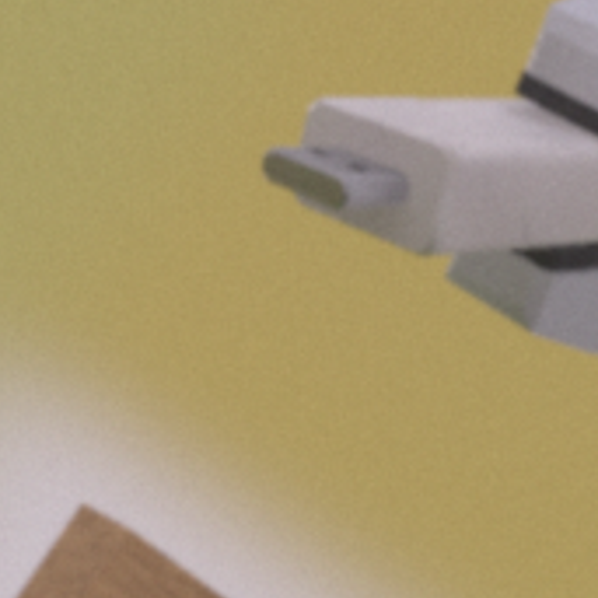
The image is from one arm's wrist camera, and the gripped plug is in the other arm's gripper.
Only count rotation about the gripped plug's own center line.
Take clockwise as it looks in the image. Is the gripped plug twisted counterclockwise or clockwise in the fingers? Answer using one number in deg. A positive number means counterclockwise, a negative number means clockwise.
+8
